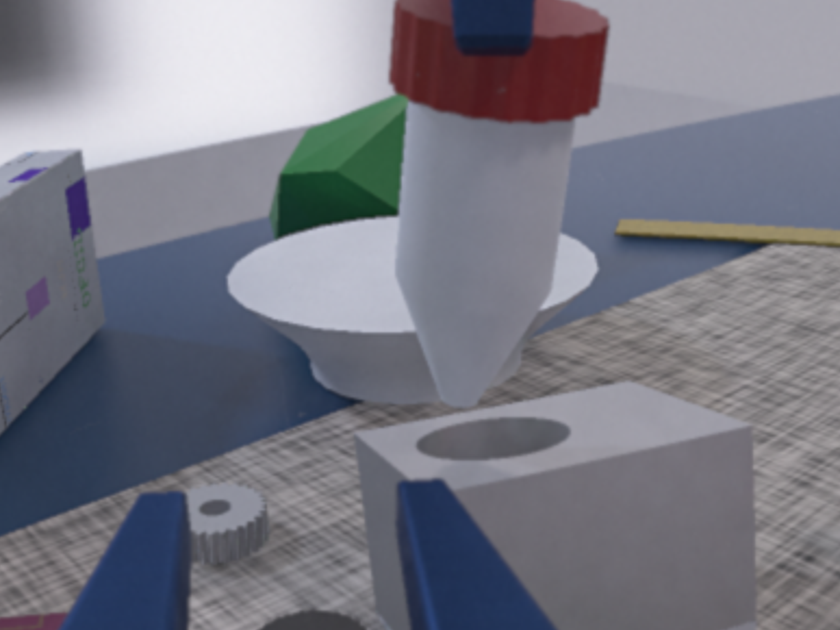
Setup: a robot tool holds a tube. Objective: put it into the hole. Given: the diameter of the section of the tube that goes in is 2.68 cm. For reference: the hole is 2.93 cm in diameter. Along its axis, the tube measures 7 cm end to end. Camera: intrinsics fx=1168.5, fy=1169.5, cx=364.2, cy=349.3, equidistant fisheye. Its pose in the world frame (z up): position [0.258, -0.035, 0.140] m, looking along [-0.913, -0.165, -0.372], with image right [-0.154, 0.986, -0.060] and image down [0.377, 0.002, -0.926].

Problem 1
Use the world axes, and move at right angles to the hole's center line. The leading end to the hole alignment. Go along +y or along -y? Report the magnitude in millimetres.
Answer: 4.7 mm +y

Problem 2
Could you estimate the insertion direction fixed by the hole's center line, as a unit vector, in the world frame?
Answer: [0.19, 0.09, -0.98]

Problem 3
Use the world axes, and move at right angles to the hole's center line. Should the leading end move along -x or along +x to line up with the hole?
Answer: -x

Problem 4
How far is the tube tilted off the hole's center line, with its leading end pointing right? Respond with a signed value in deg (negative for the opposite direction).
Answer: -11

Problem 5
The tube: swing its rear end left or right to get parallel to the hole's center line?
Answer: Left

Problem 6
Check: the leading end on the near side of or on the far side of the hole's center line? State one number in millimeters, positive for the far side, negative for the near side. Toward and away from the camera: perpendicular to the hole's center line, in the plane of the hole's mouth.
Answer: -7.3

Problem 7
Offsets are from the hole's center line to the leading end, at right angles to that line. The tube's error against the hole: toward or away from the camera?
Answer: Toward

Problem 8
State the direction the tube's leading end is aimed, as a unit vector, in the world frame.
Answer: [-0.11, -0.14, -0.98]

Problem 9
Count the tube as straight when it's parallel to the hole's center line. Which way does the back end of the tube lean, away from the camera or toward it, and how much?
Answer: Toward the camera, 19 degrees.

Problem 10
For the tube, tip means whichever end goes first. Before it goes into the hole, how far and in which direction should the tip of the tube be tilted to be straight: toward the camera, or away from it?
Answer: 19° toward the camera

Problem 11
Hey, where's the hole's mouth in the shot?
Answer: (493, 437)

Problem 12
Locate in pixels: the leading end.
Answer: (459, 397)

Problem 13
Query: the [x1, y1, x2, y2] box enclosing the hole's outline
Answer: [416, 417, 571, 460]

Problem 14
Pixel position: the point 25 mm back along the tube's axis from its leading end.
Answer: (474, 271)

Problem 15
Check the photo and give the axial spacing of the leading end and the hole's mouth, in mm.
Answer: 10.0

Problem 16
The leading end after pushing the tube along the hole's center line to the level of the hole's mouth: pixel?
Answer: (464, 451)

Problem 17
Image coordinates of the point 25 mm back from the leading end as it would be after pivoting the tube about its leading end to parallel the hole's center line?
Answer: (444, 259)
